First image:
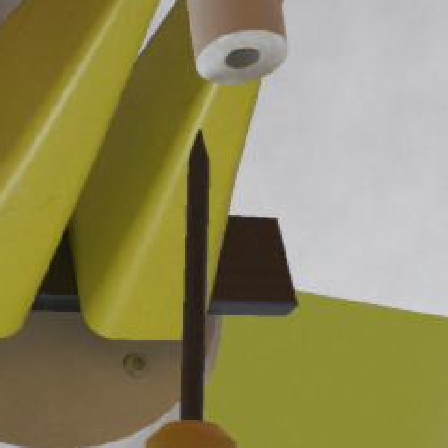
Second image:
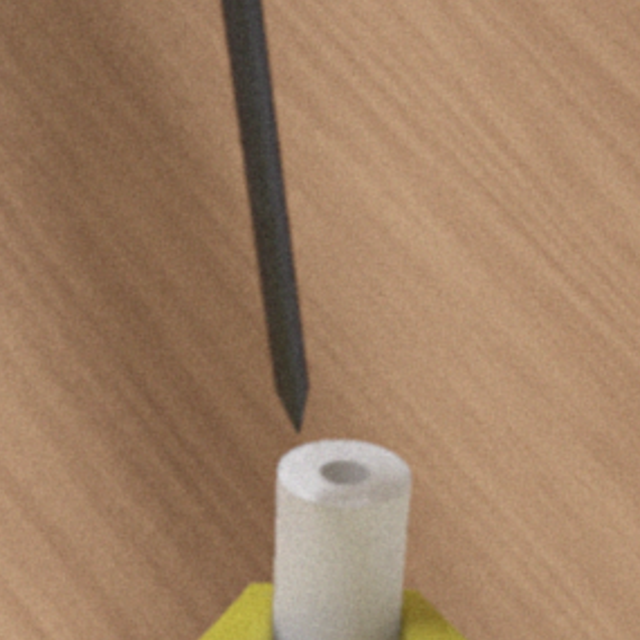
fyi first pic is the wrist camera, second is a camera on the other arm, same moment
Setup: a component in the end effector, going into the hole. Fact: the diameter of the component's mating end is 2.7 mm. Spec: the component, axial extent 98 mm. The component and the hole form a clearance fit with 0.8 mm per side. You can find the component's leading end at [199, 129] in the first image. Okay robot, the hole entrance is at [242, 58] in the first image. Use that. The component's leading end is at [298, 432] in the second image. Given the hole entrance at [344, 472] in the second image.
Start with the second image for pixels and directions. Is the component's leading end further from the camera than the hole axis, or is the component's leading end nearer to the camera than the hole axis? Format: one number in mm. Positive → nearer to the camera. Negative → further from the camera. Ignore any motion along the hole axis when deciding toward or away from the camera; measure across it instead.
+5.6
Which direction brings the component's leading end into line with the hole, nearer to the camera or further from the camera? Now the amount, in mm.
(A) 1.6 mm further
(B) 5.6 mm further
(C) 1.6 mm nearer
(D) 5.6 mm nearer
B
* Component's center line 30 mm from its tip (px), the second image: [247, 43]
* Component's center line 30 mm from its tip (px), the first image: [193, 370]
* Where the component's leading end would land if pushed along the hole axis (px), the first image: [192, 80]
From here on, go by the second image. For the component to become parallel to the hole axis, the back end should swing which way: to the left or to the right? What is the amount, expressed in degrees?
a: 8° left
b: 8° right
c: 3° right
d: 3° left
b
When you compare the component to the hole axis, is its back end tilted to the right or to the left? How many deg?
Left, 8°
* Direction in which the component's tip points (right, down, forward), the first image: [0.03, -0.99, 0.16]
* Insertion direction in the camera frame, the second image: [-0.02, 0.90, 0.43]
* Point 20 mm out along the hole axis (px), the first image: [266, 215]
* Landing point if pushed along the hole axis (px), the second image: [295, 505]
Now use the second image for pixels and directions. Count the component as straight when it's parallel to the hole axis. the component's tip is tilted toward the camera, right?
no
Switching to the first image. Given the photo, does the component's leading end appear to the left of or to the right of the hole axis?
Left
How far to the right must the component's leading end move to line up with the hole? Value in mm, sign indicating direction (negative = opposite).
+6.3
